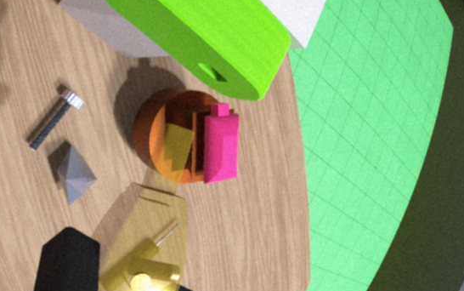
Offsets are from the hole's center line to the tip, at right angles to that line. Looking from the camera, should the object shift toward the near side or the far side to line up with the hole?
Far side
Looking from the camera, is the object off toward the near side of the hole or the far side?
Near side
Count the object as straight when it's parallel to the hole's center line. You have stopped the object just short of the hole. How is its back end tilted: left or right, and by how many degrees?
Right, 16.5°
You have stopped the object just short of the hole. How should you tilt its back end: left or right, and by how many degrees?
Left, 16.5°
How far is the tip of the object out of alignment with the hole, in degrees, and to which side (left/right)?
16.5 degrees, left
